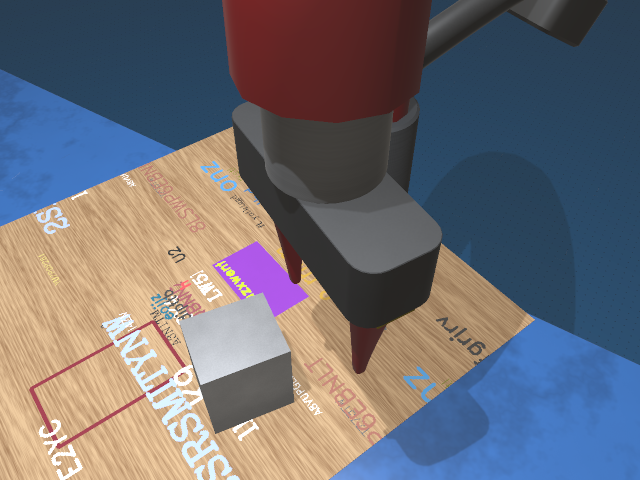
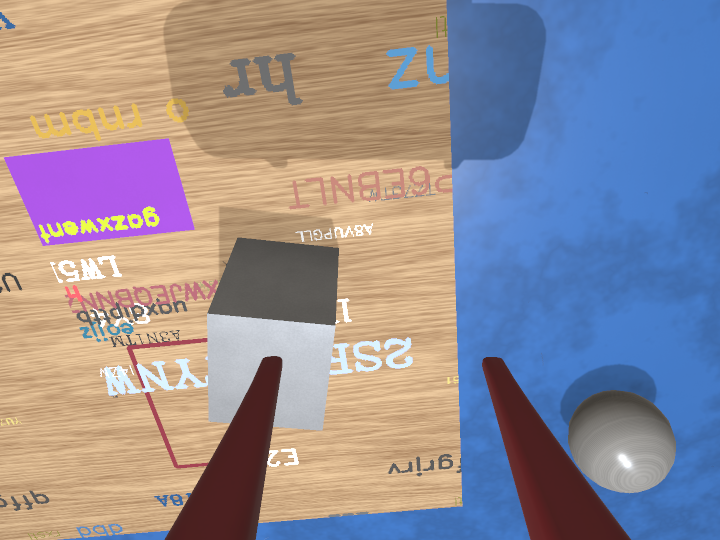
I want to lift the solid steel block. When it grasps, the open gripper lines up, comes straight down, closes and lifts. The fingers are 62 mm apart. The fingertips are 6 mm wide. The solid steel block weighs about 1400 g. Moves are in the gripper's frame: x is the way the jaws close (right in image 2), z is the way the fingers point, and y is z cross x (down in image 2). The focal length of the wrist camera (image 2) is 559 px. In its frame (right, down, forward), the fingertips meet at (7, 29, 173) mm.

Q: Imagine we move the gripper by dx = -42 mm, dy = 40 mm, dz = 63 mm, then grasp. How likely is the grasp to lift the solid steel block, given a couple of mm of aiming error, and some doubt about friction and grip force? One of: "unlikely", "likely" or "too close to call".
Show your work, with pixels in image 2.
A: Open fingertips: (208, 342) and (349, 342)
Their height above the table: 42 mm
Way in: clear.
The fingers overlap it by 23 mm from their tips.
Width at the pads: 49 mm
Once gripped, the pads press on it about 5° from head-on.
Weight: about 1400 g
Center of mass: (277, 329), 1 mm horizontally from the middle of where it's gripped
The pads can hold that.
Answer: likely

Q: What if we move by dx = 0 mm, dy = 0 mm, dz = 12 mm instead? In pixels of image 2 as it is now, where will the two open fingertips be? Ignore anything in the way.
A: (286, 338) and (474, 339)

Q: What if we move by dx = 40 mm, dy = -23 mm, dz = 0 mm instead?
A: (416, 299) and (628, 300)

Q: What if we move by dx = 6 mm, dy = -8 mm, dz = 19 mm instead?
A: (304, 307) and (490, 308)

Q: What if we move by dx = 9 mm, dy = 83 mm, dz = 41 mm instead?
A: (323, 449) and (461, 449)
